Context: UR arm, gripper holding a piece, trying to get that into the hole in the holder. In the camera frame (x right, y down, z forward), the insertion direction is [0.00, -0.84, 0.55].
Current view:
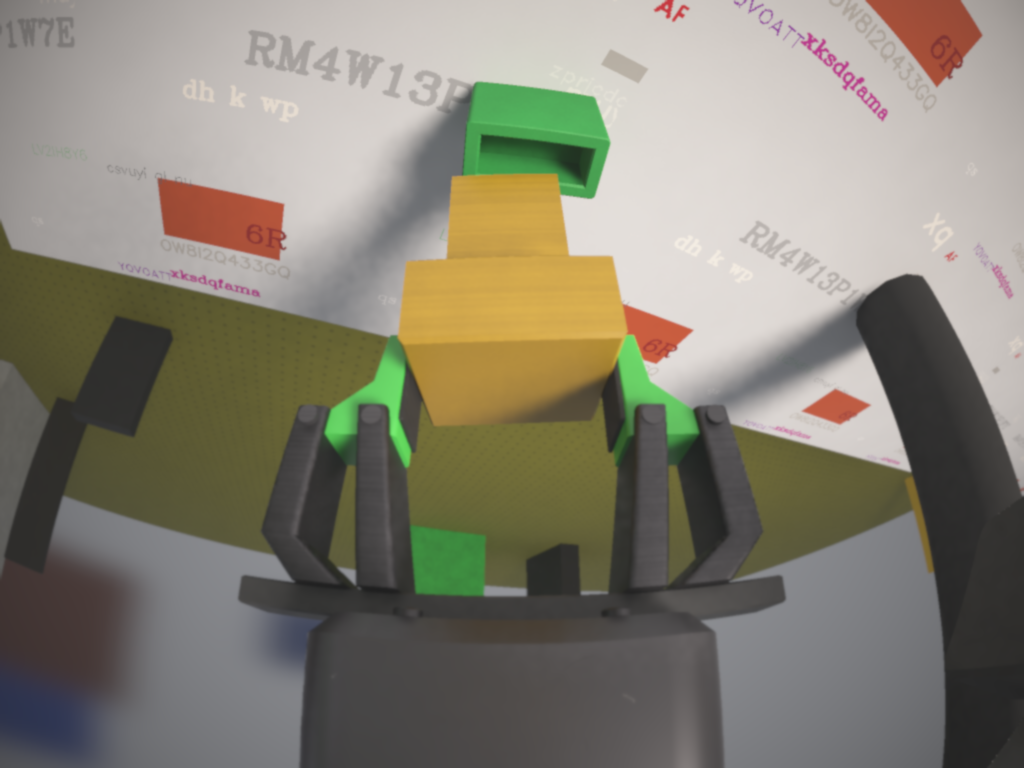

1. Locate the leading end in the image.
(504,188)
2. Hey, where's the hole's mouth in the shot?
(534,161)
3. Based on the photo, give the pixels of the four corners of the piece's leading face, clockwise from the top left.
(452,176), (557,173), (554,201), (455,204)
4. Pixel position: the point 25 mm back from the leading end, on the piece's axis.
(507,243)
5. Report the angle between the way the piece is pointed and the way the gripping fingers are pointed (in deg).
8 degrees
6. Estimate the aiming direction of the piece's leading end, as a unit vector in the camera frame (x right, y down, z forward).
[-0.04, -0.89, 0.45]
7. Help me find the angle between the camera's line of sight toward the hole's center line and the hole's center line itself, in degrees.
31 degrees
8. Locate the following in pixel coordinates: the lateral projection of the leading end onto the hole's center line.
(535,169)
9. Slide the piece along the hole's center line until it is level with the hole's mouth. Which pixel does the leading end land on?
(504,180)
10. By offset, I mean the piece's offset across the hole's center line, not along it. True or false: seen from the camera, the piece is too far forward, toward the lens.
False
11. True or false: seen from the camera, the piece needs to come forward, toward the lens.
True
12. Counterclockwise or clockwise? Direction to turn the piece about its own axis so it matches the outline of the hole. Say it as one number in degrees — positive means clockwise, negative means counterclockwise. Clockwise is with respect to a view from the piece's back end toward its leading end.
7
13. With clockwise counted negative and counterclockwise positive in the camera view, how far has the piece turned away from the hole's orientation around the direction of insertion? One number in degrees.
+7°
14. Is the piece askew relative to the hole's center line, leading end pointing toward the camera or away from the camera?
toward
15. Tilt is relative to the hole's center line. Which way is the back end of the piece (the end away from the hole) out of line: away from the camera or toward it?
Away from the camera
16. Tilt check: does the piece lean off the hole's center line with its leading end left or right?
left
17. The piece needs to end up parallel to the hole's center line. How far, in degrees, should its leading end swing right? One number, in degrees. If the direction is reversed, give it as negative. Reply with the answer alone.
2
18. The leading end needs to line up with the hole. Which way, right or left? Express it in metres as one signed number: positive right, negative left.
0.010
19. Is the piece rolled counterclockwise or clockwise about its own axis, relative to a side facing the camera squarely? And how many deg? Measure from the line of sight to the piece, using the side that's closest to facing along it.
clockwise, 1 degree
